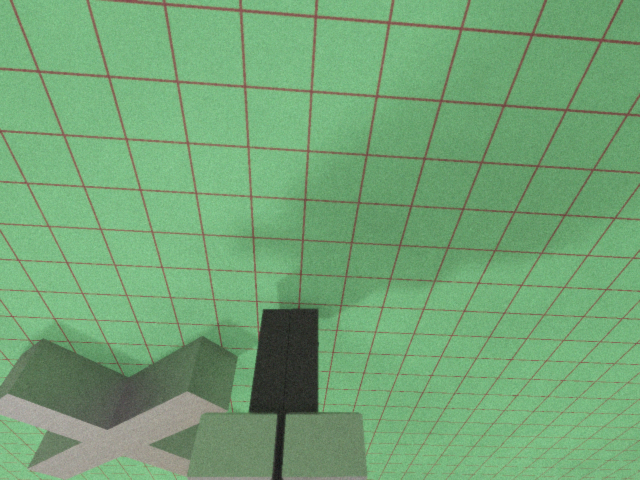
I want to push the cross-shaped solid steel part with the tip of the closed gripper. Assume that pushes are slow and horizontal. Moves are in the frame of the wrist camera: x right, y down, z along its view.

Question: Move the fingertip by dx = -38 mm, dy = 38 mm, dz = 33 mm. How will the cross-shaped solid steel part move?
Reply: It slides, and turns clockwise by about 15° (seen from above).
